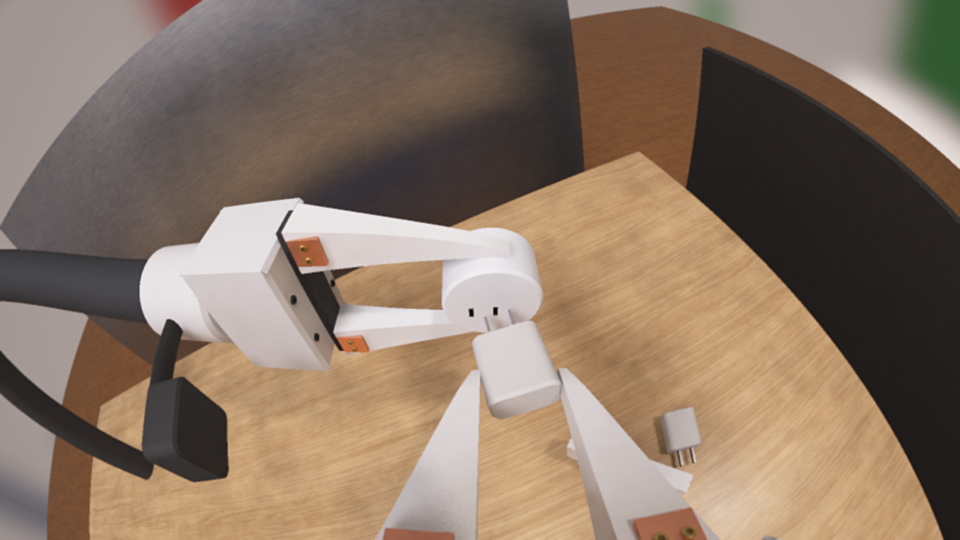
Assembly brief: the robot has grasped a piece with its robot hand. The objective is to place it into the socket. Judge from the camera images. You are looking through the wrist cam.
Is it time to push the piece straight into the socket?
Not yet. Swing the piece's back end 9° left and 8° to the far side, pivoting on its tip. Roll it 10° clockwise, as seen from its back end. Shift the piece 7 mm left. Then push it straight in.
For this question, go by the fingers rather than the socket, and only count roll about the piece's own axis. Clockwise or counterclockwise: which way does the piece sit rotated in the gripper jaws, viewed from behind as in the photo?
Counterclockwise
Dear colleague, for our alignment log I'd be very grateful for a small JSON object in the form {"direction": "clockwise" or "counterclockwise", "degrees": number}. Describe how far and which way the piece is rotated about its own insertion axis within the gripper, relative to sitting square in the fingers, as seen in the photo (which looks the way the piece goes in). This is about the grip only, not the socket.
{"direction": "counterclockwise", "degrees": 11}
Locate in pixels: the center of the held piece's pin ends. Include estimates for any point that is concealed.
(497, 316)
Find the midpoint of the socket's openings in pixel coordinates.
(483, 312)
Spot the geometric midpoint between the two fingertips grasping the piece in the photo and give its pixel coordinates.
(519, 375)
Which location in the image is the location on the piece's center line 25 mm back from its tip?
(510, 353)
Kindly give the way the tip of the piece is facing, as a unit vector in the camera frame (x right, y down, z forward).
[-0.20, -0.61, 0.76]
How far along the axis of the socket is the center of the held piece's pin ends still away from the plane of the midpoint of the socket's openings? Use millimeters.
4 mm
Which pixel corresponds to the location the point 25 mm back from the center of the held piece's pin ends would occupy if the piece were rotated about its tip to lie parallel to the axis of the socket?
(502, 358)
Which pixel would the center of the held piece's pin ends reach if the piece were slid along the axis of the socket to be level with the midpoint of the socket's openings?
(497, 310)
